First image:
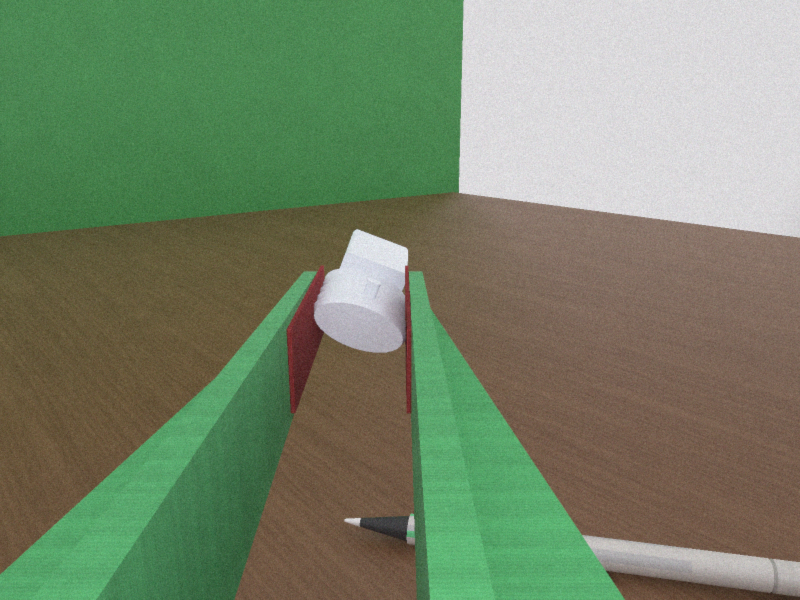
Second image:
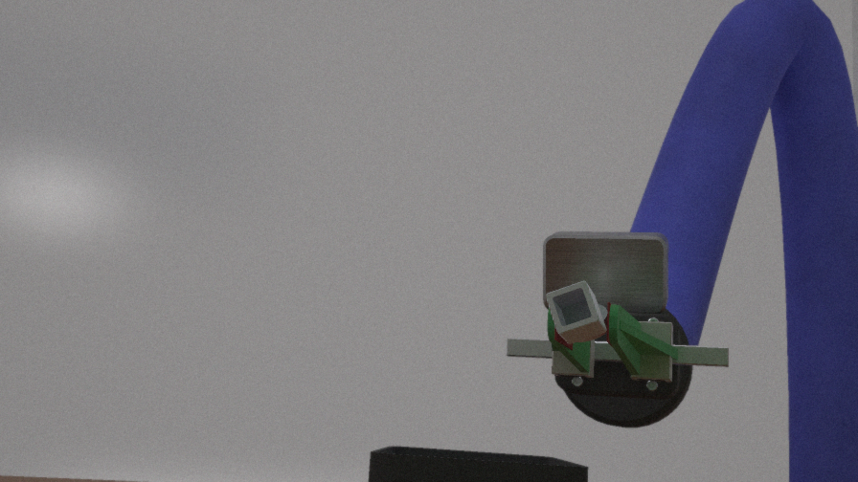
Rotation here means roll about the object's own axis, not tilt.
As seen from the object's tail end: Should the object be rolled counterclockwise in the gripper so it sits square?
yes
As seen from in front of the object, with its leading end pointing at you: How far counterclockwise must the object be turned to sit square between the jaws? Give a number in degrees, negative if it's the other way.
-21
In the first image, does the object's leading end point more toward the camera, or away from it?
away
